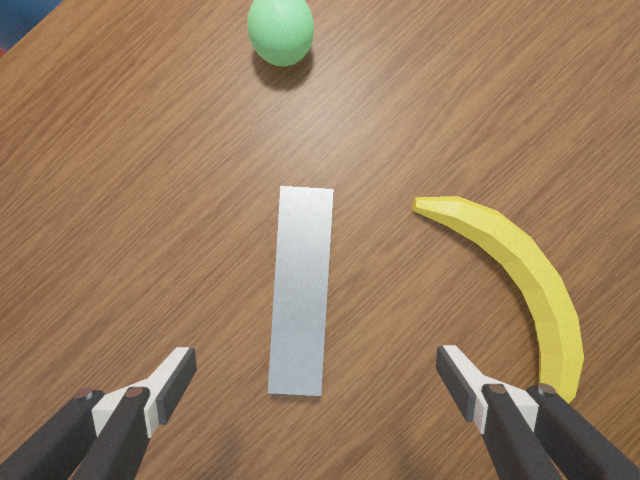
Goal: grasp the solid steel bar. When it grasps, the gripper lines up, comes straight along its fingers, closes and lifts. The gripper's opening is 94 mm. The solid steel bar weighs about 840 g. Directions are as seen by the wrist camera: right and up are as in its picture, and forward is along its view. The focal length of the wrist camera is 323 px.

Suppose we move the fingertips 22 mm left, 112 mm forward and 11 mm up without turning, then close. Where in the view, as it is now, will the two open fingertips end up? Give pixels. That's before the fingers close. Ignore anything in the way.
(224, 288) and (351, 287)

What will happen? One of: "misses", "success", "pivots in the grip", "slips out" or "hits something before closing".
success

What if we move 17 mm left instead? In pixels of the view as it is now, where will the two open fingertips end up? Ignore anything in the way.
(153, 358) and (393, 356)

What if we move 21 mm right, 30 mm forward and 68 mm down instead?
(264, 476) and (457, 474)
